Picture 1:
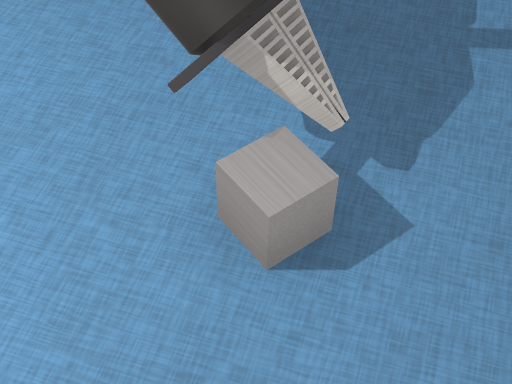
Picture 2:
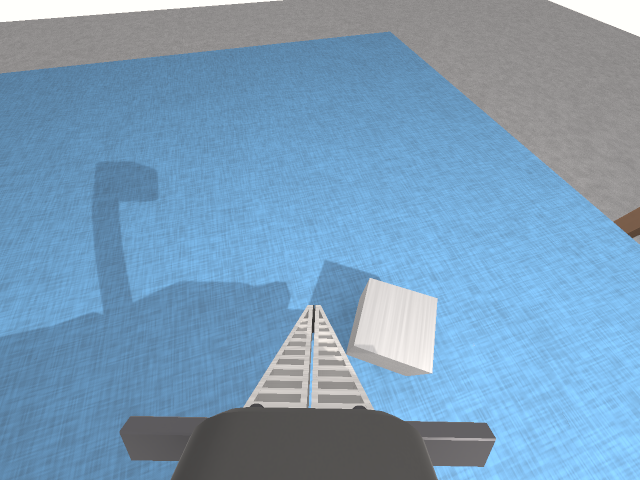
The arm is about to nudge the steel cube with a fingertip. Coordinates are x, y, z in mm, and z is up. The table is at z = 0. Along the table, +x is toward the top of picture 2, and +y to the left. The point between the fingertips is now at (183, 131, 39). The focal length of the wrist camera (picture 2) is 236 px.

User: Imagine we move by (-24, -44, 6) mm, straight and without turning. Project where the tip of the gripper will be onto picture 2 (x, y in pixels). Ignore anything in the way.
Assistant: (387, 350)

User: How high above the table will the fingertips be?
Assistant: 45 mm

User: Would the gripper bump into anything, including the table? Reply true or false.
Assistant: true

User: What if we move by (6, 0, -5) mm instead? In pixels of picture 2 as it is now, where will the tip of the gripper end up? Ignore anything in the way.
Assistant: (314, 304)

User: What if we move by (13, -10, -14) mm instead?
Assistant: (327, 298)

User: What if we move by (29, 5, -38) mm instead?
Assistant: (309, 288)

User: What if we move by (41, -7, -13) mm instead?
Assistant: (323, 264)
